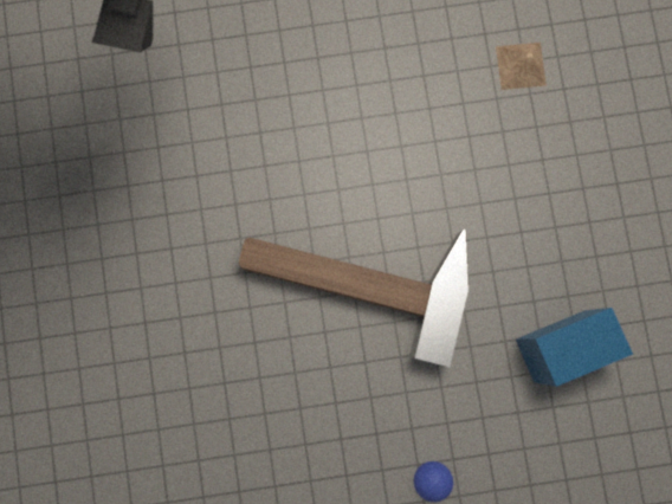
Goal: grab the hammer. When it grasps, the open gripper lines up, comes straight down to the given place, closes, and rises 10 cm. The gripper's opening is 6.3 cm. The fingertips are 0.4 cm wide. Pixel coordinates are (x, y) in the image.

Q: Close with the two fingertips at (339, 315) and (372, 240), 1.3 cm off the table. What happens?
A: It swings in the fingers, since they grip too far from its center of mass.
